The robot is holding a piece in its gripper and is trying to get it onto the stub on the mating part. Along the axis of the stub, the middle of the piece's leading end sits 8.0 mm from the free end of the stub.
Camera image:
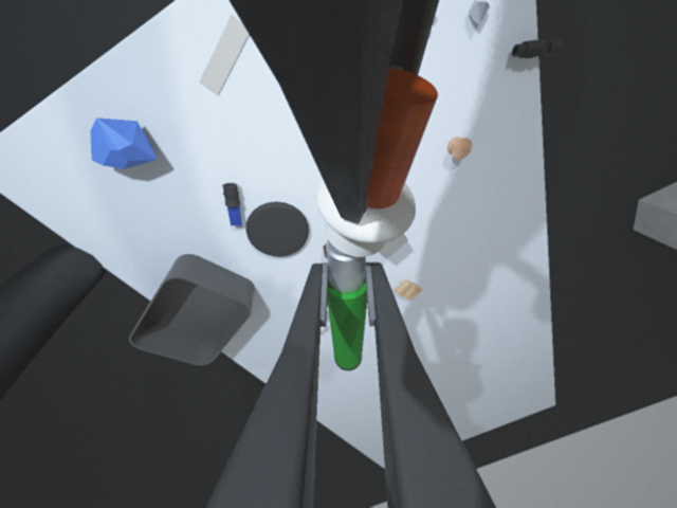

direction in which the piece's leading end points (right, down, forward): [-0.15, 0.55, 0.82]
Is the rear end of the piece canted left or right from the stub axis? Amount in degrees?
11 deg right
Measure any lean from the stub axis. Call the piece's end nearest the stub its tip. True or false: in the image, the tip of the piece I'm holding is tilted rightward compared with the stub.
False
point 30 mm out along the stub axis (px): (345,182)
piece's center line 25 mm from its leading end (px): (372,181)
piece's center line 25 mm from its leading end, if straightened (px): (358,175)
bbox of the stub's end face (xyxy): [328, 230, 364, 256]
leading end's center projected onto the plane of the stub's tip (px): (356,244)
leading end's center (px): (356,230)
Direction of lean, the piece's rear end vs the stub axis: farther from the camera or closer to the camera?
closer
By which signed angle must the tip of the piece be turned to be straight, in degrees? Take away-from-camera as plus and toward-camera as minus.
-5°
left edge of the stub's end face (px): (328,242)
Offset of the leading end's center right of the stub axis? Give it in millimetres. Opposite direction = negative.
4.0
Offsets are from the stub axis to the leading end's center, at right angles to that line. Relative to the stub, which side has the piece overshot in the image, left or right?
Right
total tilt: 12 deg
